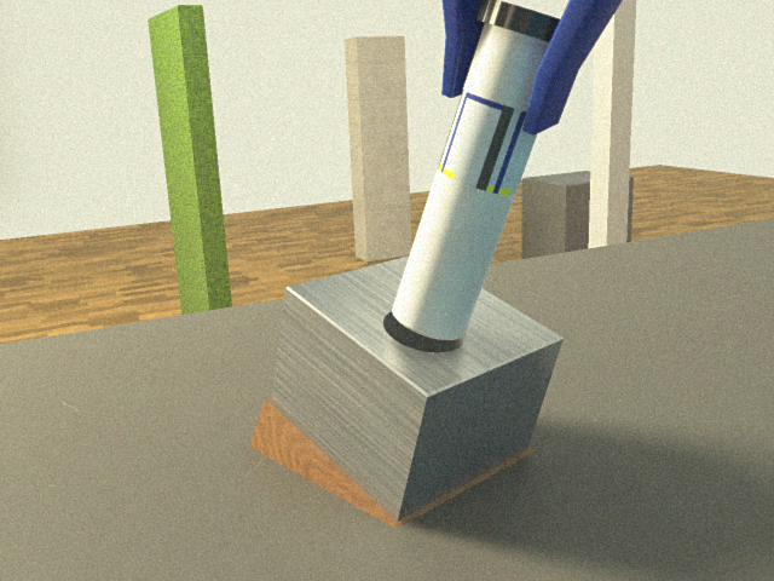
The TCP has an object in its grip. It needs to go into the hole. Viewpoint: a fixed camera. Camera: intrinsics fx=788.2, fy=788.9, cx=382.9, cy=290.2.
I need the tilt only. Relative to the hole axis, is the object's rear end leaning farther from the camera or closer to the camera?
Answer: Farther

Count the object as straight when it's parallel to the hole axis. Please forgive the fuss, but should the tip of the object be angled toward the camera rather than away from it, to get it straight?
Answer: No

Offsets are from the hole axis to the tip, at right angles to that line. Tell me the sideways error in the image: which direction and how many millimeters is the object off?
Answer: Right, 0.8 mm

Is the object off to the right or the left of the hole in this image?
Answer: The right

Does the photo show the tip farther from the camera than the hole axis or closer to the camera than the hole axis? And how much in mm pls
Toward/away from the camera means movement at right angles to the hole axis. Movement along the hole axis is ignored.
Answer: Closer, 0.1 mm

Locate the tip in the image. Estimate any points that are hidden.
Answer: (428, 323)

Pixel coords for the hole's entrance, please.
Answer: (424, 328)

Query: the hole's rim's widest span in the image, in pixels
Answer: 84 px

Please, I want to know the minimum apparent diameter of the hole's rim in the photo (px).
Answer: 42 px

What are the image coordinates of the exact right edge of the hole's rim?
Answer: (465, 338)

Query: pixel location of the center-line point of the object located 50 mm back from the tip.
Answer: (479, 172)

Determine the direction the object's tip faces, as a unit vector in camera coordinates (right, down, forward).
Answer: [-0.28, 0.90, 0.33]

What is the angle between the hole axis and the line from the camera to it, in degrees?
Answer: 60°

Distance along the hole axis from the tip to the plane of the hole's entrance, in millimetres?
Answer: 2.1 mm

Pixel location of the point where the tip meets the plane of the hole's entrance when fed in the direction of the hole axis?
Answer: (426, 329)

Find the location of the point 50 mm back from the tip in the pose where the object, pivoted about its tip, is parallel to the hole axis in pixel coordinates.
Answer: (462, 174)
